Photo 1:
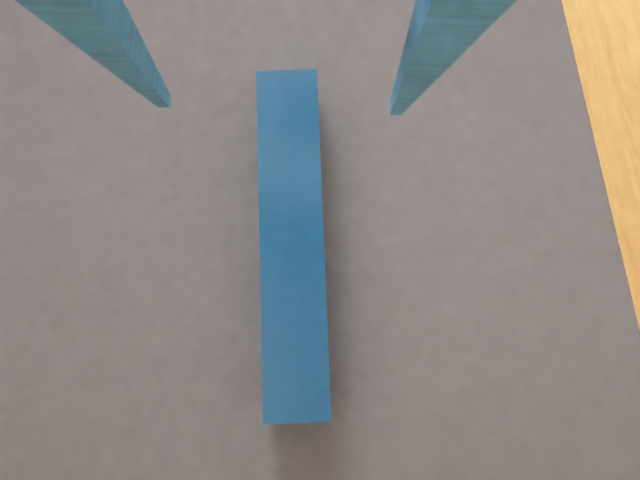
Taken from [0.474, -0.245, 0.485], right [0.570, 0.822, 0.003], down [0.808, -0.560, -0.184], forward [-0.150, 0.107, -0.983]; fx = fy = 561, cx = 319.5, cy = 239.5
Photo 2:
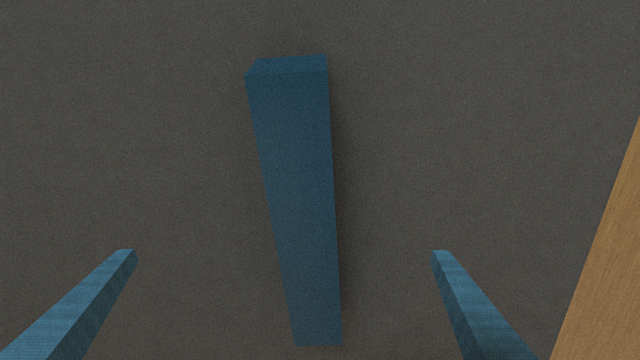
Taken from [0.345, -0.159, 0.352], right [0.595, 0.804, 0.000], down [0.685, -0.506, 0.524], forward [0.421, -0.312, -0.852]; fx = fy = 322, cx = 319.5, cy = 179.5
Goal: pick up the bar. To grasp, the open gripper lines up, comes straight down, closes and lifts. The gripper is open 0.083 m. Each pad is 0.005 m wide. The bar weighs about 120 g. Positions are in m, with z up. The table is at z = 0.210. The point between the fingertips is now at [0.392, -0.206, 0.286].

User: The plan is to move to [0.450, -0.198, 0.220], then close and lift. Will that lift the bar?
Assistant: No.

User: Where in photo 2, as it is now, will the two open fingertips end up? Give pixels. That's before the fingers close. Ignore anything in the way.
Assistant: [300, 223] and [459, 223]

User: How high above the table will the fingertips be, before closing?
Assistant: 0.010 m

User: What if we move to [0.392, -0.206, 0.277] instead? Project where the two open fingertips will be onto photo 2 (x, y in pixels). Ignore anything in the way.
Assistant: [150, 233] and [422, 234]

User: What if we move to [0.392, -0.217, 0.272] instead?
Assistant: [136, 239] and [389, 239]

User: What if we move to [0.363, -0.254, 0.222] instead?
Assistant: [86, 161] and [267, 162]

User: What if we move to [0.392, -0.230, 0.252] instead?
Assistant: [139, 219] and [350, 219]
